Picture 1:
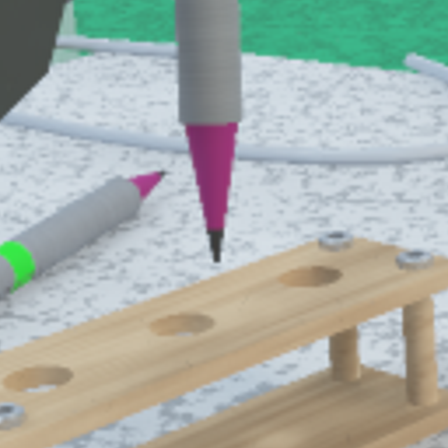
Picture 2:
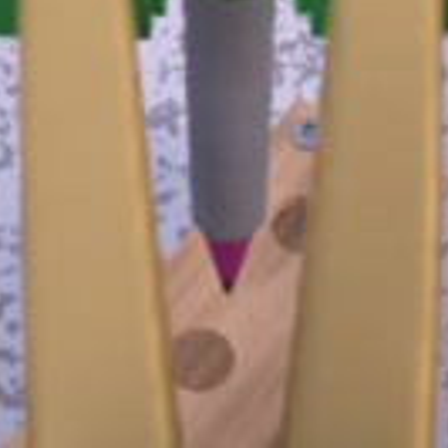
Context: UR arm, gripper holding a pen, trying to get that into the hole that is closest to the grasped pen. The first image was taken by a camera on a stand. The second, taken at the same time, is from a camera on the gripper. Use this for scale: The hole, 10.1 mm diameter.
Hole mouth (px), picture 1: (181, 324)
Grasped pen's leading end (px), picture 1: (216, 262)
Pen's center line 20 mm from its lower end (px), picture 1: (211, 129)
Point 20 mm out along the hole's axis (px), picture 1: (169, 195)
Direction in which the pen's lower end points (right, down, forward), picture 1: [0.04, 0.99, 0.14]
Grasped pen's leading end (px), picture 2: (227, 292)
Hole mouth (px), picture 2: (199, 359)
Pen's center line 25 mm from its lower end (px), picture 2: (228, 193)
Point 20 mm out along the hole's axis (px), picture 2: (195, 317)
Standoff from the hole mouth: 7 mm
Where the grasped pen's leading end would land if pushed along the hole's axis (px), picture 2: (228, 307)
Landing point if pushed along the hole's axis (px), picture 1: (220, 306)
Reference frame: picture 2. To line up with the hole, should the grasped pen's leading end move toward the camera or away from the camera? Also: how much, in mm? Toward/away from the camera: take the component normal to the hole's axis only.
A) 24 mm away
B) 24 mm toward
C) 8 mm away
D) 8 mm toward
D
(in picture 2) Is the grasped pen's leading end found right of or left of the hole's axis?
Right
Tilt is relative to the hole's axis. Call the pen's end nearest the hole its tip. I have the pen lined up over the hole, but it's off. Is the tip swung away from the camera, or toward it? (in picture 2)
Toward the camera.
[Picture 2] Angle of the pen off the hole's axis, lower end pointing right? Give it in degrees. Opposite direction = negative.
-1
